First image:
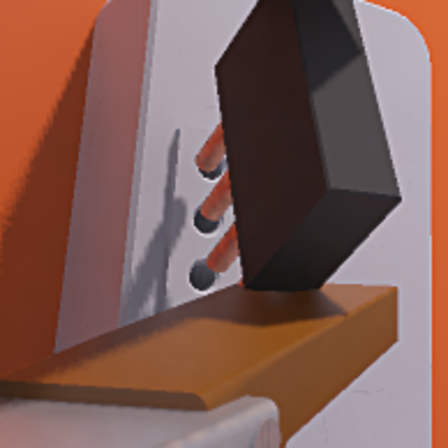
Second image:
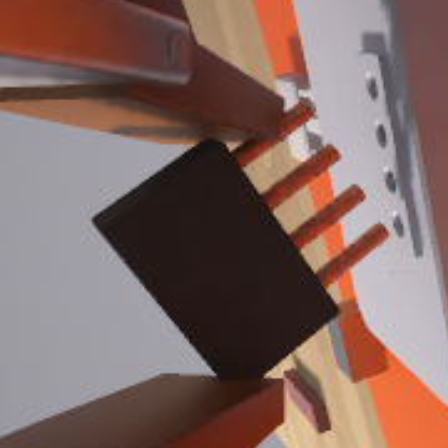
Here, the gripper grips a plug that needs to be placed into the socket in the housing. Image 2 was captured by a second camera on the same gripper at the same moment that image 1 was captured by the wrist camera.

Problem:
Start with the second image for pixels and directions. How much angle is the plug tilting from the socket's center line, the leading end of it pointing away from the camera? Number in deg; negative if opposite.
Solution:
0
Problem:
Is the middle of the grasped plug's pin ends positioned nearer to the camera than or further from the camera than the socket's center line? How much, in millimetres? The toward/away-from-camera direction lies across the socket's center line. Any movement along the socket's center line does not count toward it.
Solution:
2.9 mm nearer
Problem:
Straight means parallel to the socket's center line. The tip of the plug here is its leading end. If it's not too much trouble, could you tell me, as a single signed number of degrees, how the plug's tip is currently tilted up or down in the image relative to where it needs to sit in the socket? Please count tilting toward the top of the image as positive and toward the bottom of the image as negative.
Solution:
+21°
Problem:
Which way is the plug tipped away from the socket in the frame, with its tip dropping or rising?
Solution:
rising
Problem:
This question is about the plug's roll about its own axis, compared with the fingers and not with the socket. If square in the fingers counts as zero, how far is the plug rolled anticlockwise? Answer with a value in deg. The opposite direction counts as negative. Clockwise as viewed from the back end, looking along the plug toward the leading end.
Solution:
-12
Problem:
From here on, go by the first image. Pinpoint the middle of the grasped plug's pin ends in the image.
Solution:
(214, 236)
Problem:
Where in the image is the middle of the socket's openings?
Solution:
(206, 248)
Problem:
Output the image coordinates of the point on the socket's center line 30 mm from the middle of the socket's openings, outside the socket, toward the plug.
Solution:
(328, 204)
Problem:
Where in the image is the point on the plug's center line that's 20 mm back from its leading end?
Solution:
(280, 150)
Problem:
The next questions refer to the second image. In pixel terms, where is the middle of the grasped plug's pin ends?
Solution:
(347, 171)
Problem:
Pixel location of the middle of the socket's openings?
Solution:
(385, 157)
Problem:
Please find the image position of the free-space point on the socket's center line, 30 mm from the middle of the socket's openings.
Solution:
(208, 206)
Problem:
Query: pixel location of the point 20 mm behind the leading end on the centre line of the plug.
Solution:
(247, 247)
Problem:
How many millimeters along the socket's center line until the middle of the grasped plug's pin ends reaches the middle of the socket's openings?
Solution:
7.8 mm
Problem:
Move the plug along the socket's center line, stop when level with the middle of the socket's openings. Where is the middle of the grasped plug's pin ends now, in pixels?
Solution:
(391, 159)
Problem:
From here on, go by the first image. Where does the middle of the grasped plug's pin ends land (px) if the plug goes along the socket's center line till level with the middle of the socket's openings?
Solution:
(186, 246)
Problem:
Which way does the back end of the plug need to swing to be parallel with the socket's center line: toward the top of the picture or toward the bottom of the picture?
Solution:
Down
